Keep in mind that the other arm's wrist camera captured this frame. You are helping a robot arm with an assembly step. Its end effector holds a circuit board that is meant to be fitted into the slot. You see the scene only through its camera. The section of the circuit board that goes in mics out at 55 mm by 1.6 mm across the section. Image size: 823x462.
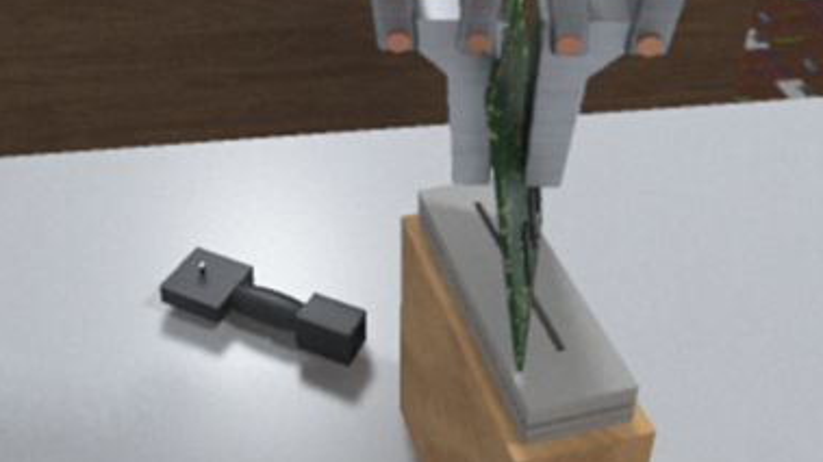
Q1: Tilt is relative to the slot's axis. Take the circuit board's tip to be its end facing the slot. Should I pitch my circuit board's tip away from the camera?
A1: Yes.
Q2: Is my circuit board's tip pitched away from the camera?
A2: No.
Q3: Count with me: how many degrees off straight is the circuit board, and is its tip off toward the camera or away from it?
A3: 2 degrees, toward the camera.
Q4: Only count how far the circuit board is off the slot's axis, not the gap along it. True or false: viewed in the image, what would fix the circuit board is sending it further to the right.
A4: False
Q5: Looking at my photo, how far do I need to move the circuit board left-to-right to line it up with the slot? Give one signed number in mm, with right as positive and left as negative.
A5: -4.1 mm
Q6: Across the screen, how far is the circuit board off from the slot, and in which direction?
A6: 4.1 mm to the right
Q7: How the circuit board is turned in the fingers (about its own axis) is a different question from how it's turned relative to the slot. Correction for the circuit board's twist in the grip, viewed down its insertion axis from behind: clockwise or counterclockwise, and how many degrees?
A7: Counterclockwise 10°
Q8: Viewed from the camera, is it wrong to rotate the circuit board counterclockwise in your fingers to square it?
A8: No
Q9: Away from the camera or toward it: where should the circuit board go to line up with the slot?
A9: Away from it
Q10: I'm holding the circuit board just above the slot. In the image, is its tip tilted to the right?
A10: Yes
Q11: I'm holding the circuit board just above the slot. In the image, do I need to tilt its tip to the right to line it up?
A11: No
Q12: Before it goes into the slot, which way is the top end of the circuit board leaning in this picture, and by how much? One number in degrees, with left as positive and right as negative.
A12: 9°
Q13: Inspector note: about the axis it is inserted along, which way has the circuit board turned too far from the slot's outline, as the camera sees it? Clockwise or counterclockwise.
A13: clockwise
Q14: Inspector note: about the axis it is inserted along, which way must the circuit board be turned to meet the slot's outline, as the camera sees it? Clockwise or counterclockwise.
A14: counterclockwise
